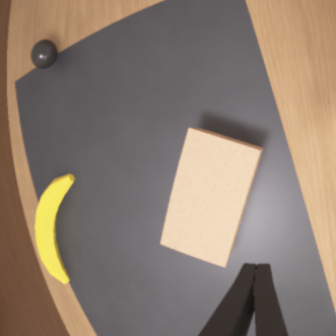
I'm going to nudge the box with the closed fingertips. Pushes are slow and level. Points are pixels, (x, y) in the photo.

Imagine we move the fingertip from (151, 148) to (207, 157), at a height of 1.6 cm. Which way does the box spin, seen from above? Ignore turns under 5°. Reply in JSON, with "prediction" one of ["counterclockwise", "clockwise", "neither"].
{"prediction": "clockwise"}
